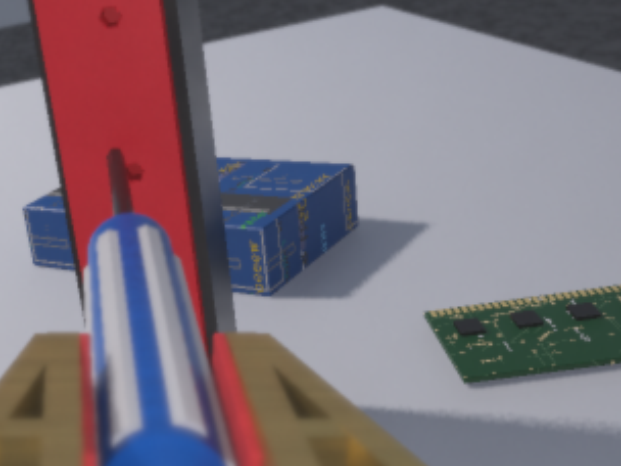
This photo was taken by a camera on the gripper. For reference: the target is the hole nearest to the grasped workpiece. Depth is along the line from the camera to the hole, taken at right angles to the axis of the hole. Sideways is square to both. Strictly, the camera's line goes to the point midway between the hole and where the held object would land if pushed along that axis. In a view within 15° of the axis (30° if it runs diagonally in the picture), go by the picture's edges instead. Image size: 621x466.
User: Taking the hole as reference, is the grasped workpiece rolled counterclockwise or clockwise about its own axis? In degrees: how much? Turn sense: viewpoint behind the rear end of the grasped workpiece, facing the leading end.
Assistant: Can't tell exactly from this view: somewhere between 26 degrees clockwise and 3 degrees counterclockwise. A closer look or another angle would help.

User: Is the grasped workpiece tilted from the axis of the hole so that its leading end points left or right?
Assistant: Left

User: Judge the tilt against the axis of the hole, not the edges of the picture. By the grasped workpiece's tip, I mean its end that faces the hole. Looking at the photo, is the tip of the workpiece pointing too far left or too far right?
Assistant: It's pointing too far left.

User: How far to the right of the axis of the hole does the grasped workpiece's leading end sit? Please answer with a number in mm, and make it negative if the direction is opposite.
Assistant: -4.4

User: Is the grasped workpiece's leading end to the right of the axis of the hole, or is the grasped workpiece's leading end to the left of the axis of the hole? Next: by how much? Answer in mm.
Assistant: 4.4 mm left

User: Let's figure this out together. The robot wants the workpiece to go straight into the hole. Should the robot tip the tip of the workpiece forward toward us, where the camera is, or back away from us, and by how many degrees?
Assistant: Forward toward us, 7 degrees.

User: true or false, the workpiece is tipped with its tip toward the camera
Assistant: false

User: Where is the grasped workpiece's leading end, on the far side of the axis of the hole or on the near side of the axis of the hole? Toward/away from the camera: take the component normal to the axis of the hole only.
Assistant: Near side

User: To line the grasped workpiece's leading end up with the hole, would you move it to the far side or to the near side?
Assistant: Far side

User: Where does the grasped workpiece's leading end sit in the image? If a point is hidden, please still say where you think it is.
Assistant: (115, 156)

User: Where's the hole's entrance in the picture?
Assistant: (133, 172)

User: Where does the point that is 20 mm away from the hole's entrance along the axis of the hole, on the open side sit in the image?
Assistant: (118, 208)

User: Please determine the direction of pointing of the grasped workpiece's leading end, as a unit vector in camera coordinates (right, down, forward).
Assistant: [0.00, -0.39, 0.92]

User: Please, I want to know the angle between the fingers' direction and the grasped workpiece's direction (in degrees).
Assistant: 0

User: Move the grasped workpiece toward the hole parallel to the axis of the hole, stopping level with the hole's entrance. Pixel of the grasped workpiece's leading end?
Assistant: (117, 151)
